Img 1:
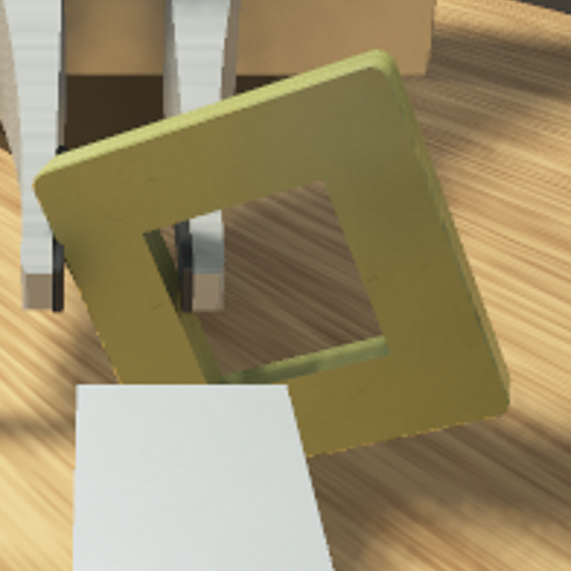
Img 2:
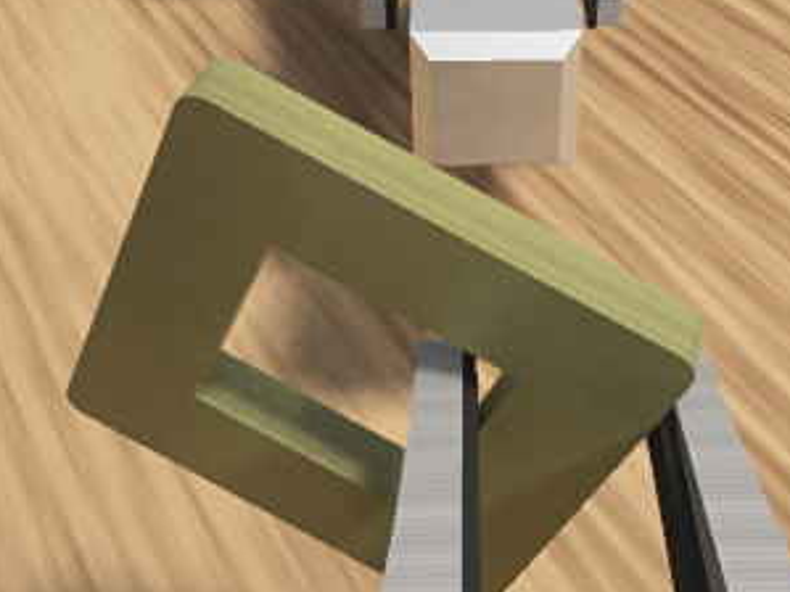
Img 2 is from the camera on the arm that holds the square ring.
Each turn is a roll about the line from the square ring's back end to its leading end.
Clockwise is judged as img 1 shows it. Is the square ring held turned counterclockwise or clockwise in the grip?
counterclockwise
